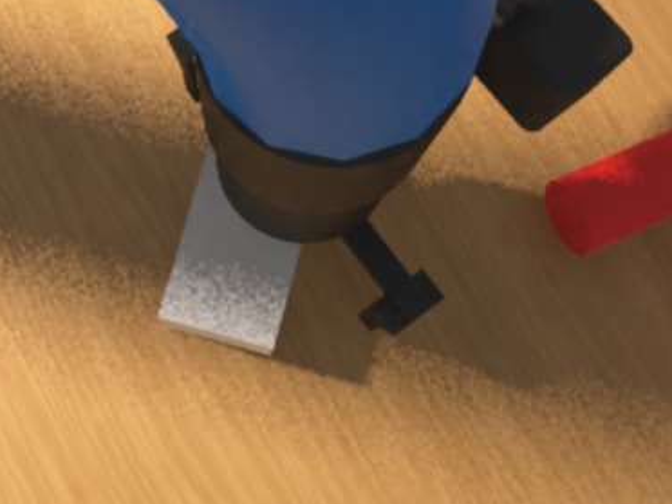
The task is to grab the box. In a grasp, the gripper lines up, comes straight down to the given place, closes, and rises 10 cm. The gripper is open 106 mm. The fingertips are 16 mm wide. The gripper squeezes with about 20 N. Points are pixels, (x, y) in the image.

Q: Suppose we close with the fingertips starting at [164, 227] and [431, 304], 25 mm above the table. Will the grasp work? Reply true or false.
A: true
